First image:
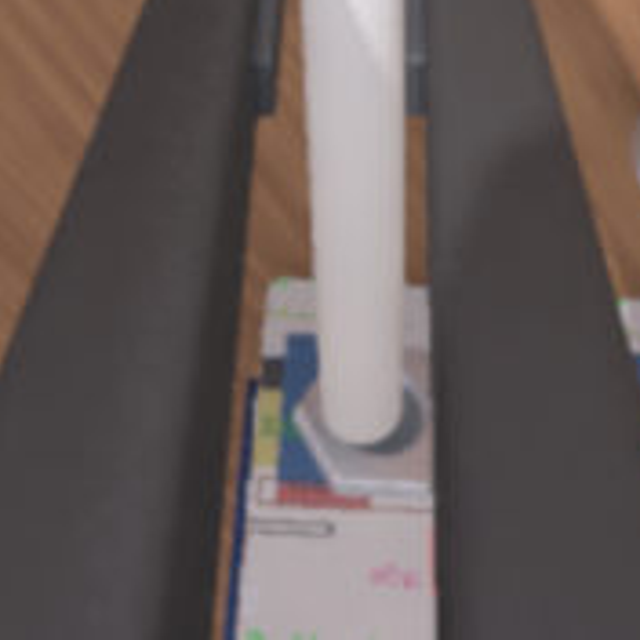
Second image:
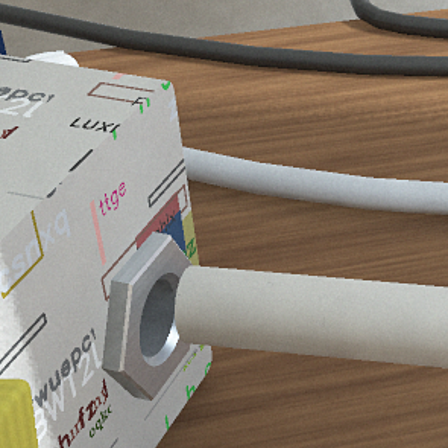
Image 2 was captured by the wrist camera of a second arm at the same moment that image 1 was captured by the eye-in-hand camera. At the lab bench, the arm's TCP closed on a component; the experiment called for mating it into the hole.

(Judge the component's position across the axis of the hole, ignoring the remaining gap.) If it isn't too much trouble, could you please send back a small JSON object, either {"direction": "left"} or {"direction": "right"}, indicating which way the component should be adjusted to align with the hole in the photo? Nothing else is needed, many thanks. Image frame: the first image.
{"direction": "right"}
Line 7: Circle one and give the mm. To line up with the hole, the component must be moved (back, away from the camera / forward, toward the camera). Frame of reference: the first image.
Back, away from the camera, 1.5 mm
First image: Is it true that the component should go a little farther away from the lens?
Yes
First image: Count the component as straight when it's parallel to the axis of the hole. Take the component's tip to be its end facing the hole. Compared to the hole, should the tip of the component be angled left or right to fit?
Left.
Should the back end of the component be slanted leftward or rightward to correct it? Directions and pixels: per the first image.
It should be slanted rightward.
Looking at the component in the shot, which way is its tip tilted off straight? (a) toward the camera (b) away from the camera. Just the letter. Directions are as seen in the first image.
b
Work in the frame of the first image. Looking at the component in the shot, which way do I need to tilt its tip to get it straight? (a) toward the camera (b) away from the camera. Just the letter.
a
